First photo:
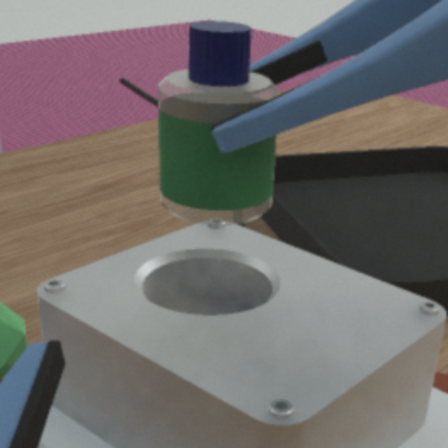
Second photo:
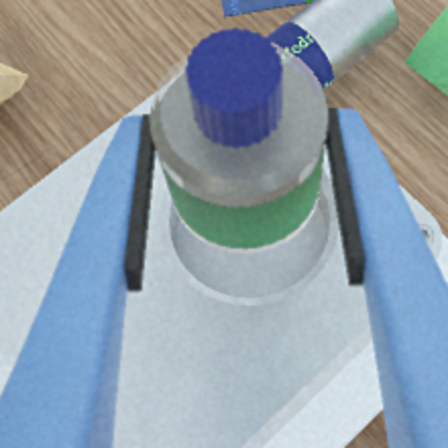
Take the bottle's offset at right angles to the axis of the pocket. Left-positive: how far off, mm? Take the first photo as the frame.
-1.8 mm
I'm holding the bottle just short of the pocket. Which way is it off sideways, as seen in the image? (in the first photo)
Right.
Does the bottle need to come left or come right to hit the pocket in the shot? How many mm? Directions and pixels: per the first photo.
Left, 1.8 mm
